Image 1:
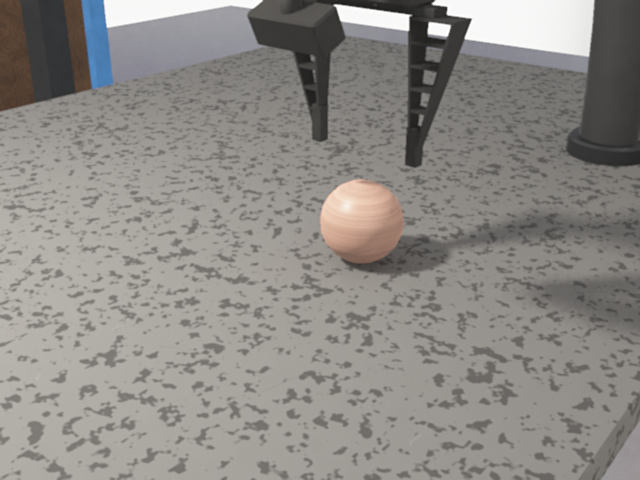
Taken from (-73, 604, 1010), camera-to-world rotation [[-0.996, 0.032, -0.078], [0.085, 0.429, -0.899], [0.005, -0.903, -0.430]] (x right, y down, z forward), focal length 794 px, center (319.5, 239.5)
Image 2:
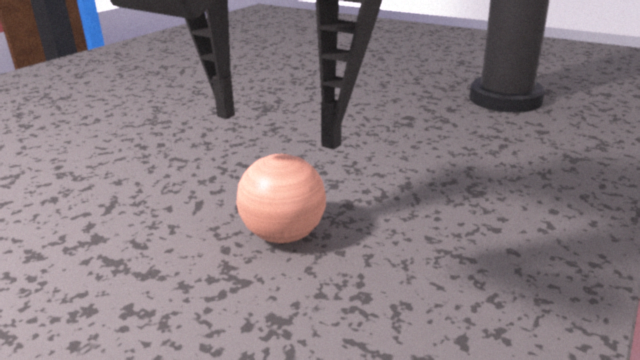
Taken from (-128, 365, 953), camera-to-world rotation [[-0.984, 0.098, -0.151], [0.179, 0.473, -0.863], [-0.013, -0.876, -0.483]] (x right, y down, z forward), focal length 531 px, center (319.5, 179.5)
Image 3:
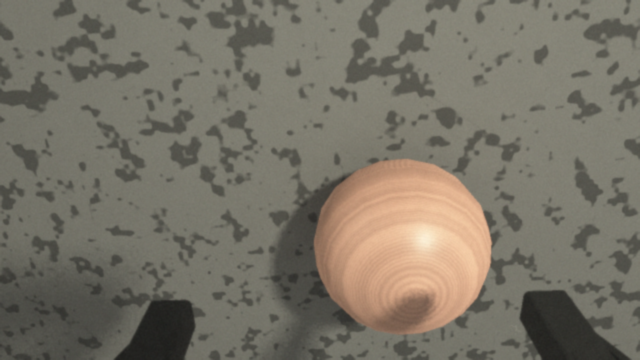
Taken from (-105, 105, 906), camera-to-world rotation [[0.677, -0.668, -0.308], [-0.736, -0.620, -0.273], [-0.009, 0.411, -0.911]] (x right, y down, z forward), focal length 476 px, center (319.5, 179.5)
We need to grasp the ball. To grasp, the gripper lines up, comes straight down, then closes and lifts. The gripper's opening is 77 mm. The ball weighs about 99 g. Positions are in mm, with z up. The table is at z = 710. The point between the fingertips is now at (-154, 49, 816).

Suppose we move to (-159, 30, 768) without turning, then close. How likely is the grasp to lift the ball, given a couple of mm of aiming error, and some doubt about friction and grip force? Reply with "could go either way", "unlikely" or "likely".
unlikely

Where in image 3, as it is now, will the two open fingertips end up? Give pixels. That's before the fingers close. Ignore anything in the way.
(267, 259) and (493, 252)
